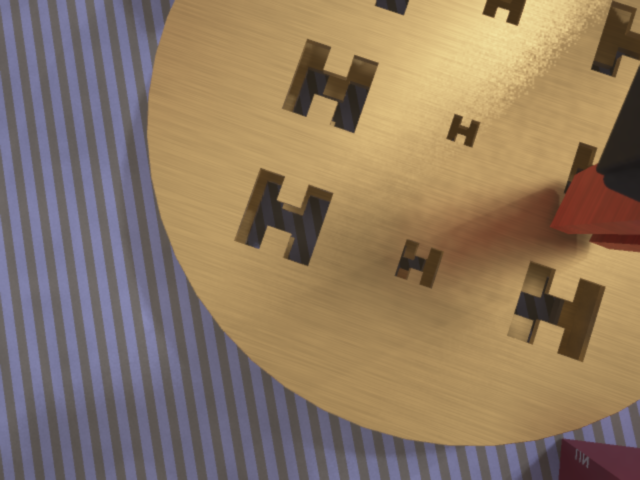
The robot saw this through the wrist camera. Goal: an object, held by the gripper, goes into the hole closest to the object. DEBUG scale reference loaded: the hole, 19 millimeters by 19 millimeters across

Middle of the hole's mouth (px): (598, 176)
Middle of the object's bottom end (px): (590, 211)
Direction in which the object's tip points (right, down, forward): [0.32, -0.01, 0.95]
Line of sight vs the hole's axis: 35.3°
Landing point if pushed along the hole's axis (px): (583, 213)
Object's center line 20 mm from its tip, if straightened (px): (635, 202)

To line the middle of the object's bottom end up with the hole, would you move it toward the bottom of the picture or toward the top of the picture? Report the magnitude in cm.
Up, 1.10 cm

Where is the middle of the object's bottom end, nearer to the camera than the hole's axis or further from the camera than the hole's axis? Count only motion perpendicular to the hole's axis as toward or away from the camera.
Nearer

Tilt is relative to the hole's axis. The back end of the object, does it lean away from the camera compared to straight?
No

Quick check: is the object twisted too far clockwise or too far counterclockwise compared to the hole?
clockwise

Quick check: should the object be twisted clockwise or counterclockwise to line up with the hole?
counterclockwise
